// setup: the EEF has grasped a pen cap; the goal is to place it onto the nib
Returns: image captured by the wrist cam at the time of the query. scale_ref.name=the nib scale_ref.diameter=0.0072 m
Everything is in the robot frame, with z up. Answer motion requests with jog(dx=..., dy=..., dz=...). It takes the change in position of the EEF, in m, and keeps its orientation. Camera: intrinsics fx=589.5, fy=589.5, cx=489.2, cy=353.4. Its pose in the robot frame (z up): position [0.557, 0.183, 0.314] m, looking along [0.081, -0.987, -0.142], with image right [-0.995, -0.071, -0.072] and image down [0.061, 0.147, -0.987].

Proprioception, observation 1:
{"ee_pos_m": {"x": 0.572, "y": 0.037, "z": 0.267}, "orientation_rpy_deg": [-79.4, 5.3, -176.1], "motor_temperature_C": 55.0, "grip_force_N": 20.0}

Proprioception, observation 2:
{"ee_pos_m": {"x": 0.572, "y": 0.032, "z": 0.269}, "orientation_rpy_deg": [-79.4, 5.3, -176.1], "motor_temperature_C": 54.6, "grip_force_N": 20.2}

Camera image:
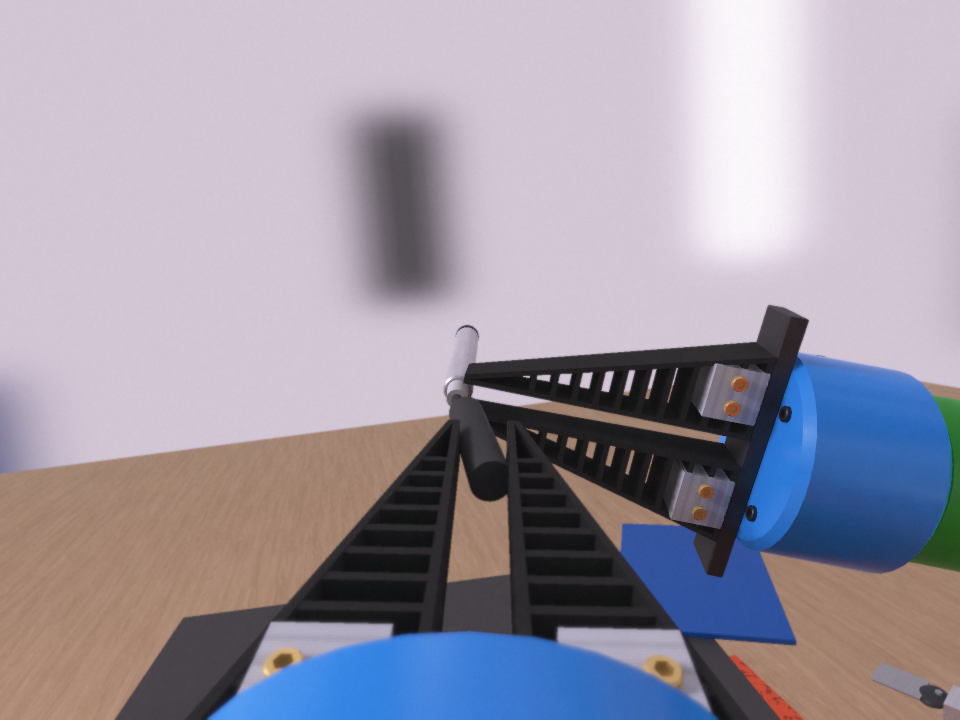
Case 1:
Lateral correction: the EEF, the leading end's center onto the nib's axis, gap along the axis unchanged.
jog(dx=0.003, dy=0.000, dz=0.001)
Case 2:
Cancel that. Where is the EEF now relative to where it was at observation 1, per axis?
{"x": 0.000, "y": -0.005, "z": 0.002}
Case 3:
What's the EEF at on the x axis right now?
0.572 m
